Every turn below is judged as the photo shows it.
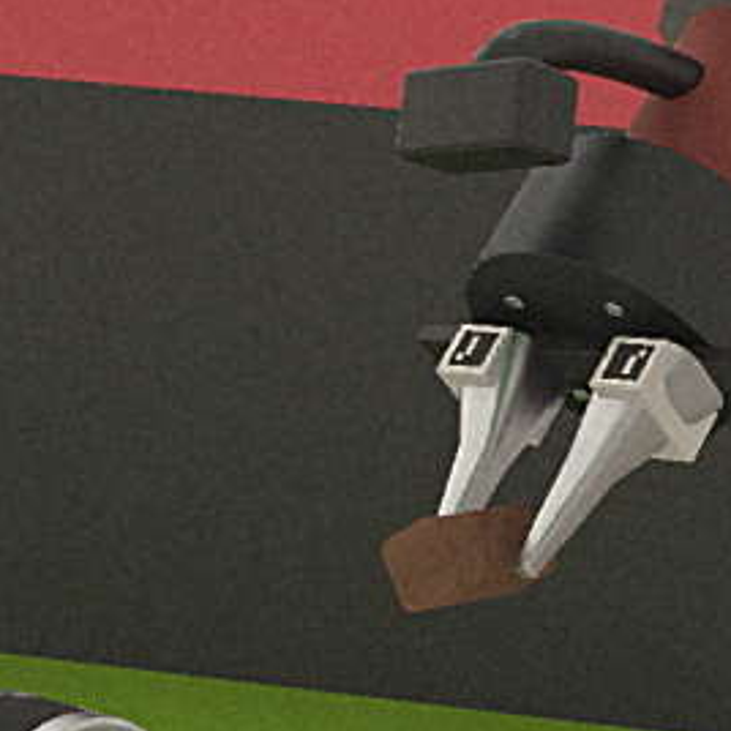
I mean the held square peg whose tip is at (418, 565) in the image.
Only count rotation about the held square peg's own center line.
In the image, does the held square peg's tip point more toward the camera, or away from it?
toward
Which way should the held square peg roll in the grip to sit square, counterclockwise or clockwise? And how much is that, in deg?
clockwise, 30°
